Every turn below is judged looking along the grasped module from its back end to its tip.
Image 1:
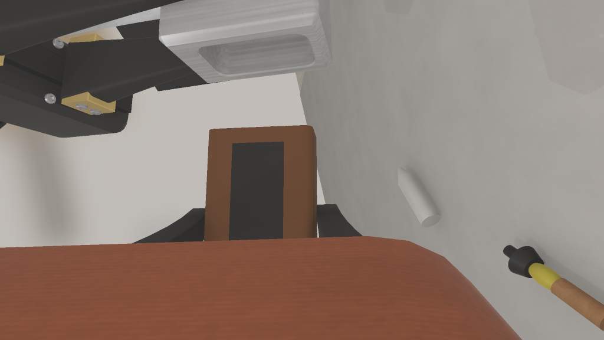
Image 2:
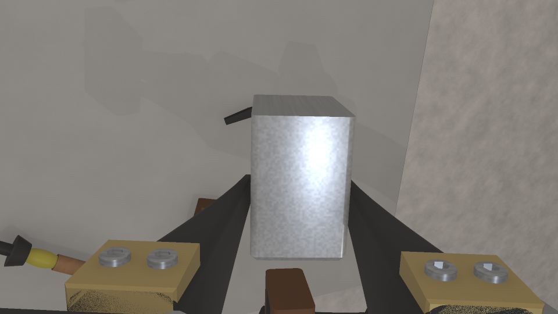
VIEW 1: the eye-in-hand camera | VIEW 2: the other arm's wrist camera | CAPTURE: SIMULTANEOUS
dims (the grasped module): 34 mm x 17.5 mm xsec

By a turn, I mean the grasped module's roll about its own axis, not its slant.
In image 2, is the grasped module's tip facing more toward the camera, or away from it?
toward
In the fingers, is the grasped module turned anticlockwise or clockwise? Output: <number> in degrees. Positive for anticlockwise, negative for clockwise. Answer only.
8
